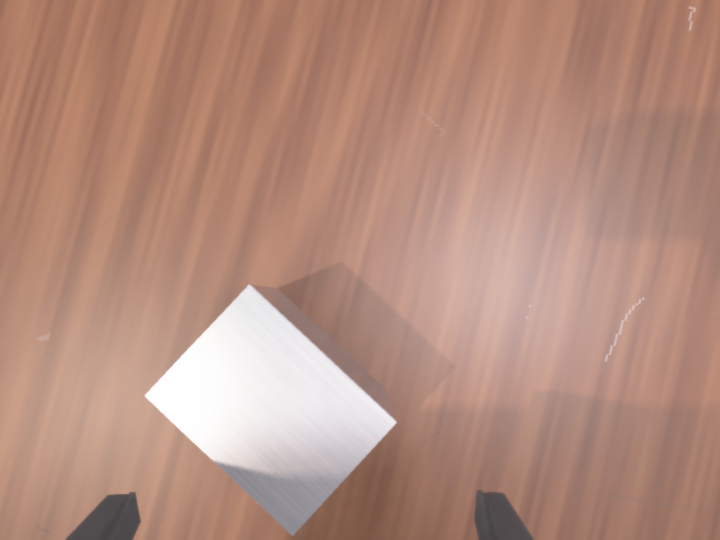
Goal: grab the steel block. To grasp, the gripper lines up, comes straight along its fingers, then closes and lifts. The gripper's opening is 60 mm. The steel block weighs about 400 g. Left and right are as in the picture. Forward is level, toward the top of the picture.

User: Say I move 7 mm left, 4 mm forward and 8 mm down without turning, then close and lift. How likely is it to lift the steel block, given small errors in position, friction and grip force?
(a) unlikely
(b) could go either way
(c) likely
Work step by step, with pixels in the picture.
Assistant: Open fingertips: [120, 470] and [431, 468]
Their height above the table: 46 mm
Way in: clear.
Between the pads: nothing. They close 4 mm short of it.
Answer: a

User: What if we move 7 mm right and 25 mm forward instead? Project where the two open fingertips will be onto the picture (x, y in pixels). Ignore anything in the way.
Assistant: [180, 367] and [513, 365]

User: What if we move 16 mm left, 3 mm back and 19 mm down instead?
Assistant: [95, 489] and [381, 487]

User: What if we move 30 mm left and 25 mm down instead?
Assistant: [44, 466] and [316, 465]

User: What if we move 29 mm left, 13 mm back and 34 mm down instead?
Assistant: [66, 512] and [323, 510]
